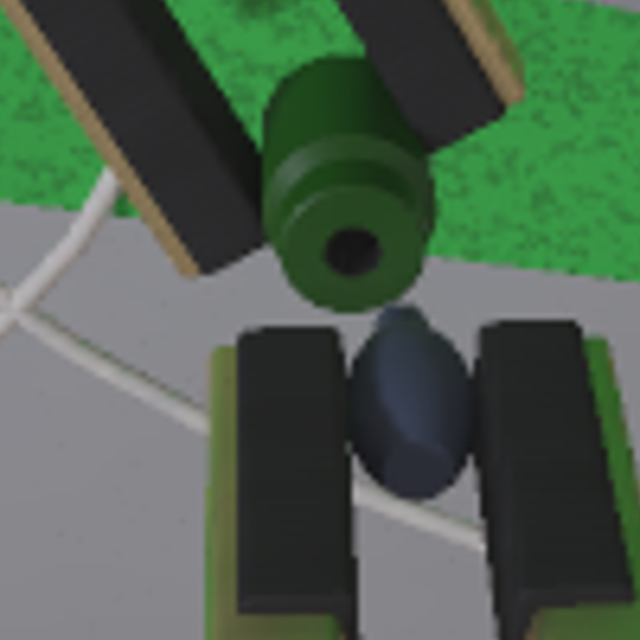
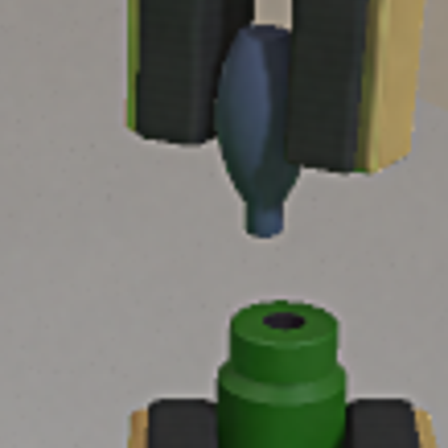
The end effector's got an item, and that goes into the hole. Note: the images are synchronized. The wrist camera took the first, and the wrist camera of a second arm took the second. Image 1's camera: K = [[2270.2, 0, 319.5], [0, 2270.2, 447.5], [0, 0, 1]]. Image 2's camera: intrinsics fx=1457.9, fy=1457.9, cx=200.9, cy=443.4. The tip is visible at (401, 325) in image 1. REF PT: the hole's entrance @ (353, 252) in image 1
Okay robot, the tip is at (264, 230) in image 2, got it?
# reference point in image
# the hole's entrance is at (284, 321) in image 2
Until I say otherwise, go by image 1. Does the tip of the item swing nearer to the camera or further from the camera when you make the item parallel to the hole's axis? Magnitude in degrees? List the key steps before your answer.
Tip at (401, 325)
20 mm back along its center line: (414, 438)
If it were straight, that would be at (414, 450)
The difference has a component of 11.6 px nearer to the camera
At about 9.74 px/mm, that's 11.6 / 9.74 = 1.2 mm
Its tail end leans asin(1.2 / 20) = 3° that way, so its tip points further from the camera
Final answer: Nearer, 3°
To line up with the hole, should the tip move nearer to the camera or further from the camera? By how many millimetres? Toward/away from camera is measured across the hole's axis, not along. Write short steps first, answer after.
Image 1: tip at (401, 325), hole at (353, 252)
Image 2: tip at (264, 230), hole at (284, 321)
Let g be the gap along the axis, d the offset away from image 1's camera, and s the offset to the right in image 1
s ≈ 3.9 mm
In image 1 it looks 6.9 mm out along the axis: 0.5 g + 0.86 d - 0.02 s = 6.9
In image 2 it looks 11.3 mm out along the axis: 0.92 g + 0.37 d + 0.15 s = 11.3
Solving: g = 10.9 mm, d = 1.8 mm
Final answer: Nearer, 1.8 mm
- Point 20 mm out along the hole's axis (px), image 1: (361, 367)
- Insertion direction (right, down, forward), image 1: [-0.03, -0.57, 0.82]
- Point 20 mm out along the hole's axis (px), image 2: (289, 170)
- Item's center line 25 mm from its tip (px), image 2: (264, 33)
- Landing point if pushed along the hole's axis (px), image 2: (261, 311)
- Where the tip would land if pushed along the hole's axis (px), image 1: (394, 263)
